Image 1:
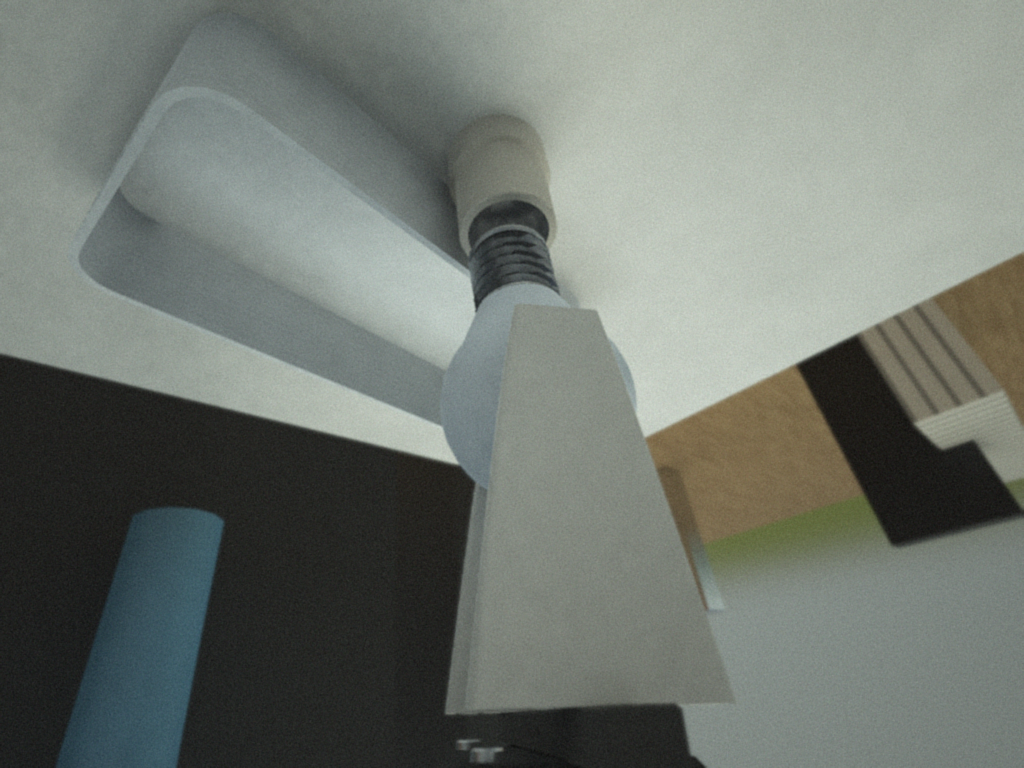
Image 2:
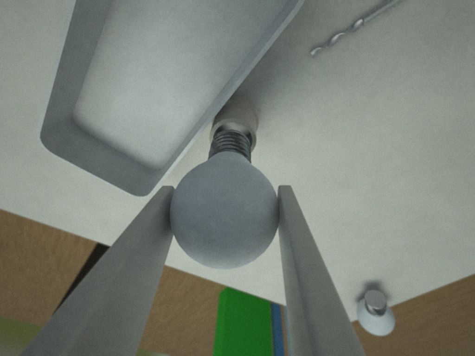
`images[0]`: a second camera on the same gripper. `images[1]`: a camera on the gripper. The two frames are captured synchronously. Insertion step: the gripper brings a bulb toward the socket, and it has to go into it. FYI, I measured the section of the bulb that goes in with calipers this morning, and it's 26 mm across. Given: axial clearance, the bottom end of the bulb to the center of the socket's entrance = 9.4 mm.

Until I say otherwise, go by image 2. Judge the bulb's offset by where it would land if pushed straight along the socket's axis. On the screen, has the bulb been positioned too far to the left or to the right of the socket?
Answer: It has been positioned too far to the left.

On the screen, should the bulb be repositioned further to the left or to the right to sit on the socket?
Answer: It should be repositioned further to the right.

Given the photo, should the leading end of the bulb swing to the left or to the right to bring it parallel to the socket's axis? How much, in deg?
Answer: Right, 2 deg

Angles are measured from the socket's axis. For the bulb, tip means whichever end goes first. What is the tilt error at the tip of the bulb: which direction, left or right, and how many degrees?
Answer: Left, 2°

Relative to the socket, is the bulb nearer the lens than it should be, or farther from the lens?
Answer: Nearer

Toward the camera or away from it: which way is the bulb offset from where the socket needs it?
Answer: Toward
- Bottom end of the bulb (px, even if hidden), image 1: (508,255)
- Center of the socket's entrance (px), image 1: (508,234)
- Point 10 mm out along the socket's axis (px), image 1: (512,256)
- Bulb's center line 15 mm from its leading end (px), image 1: (514,289)
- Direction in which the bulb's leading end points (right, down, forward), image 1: [-0.13, -0.81, 0.57]
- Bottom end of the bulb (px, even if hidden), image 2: (230,146)
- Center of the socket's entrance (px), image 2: (232,140)
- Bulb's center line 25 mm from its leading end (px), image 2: (228,170)
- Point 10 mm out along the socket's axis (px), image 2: (231,148)
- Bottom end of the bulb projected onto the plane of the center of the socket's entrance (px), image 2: (231,139)
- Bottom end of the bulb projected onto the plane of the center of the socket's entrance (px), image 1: (505,235)

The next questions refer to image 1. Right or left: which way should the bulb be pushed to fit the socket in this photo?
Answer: It should be pushed to the right.

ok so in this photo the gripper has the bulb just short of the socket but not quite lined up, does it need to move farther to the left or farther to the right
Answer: farther to the right
